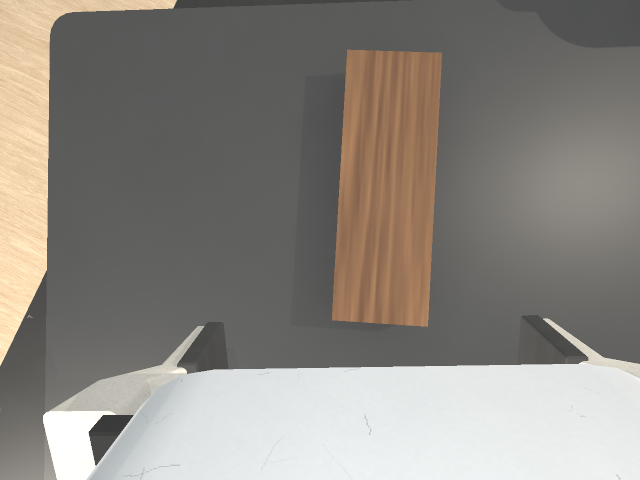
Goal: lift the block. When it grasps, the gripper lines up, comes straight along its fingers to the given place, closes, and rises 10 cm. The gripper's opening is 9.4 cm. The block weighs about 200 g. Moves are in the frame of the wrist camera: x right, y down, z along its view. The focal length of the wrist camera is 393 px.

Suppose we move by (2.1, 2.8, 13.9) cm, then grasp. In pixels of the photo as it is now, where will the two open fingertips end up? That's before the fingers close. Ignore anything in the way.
(305, 331) and (445, 329)

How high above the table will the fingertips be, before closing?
0.7 cm

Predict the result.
It slips out as the fingers close.
